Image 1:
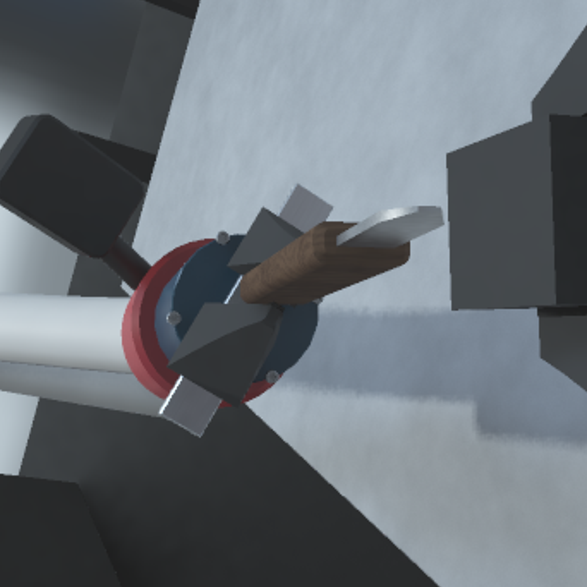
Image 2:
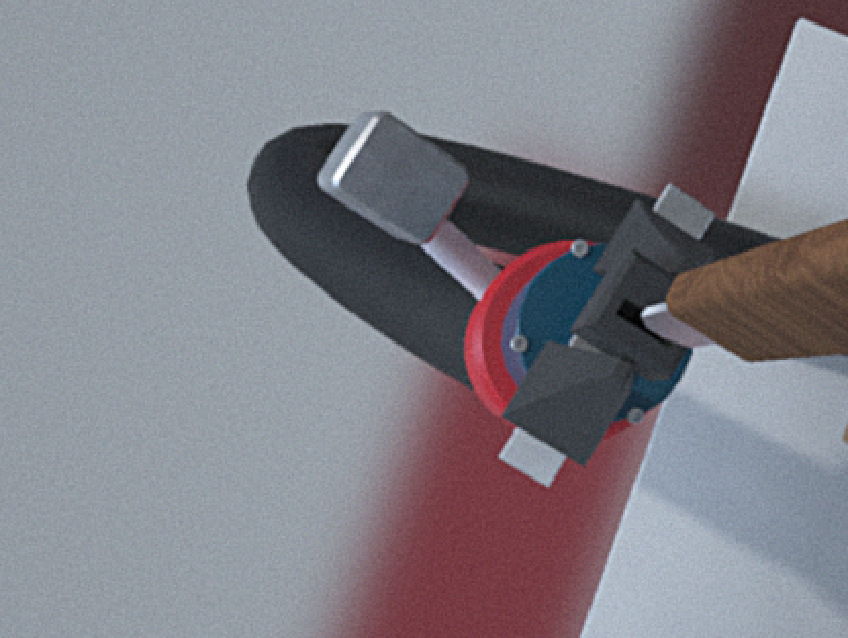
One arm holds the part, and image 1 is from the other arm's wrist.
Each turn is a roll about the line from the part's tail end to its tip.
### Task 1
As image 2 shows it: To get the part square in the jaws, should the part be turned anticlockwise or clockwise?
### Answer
anticlockwise

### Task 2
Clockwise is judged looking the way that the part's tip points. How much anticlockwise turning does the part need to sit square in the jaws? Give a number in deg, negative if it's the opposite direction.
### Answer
31

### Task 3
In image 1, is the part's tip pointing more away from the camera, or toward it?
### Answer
toward
